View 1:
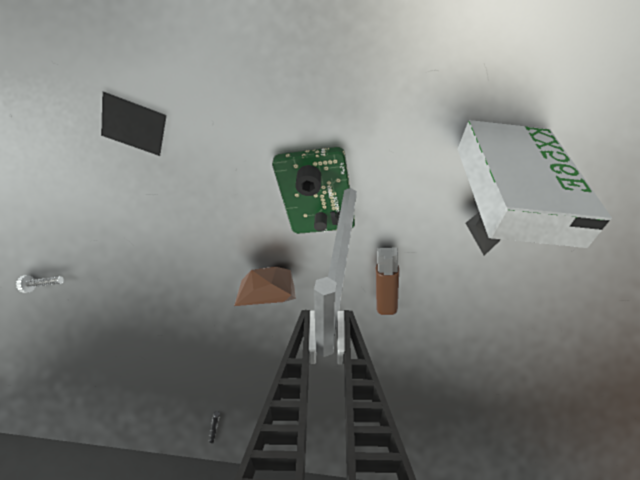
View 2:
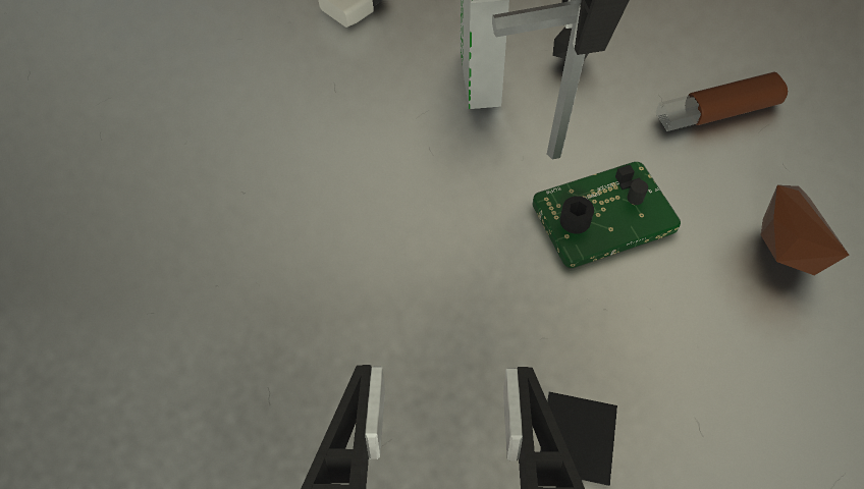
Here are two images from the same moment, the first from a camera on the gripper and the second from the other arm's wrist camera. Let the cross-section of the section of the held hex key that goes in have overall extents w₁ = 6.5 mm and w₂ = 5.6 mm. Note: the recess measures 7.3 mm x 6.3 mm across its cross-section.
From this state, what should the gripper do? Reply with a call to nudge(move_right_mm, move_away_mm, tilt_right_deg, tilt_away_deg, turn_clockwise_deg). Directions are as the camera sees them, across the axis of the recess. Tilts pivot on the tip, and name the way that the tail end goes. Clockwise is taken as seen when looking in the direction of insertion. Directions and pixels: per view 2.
nudge(13.8, -15.8, -1, 6, -9)
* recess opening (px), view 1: (308, 186)
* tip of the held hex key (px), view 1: (350, 193)
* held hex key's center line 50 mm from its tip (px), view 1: (336, 274)
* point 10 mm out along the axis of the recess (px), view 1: (306, 199)
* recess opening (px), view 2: (578, 208)
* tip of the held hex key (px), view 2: (554, 153)
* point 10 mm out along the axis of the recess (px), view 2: (582, 194)
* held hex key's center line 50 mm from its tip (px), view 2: (572, 72)
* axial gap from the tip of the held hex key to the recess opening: 12 mm
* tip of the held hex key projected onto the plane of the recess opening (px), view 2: (551, 171)
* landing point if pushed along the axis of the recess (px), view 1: (350, 177)
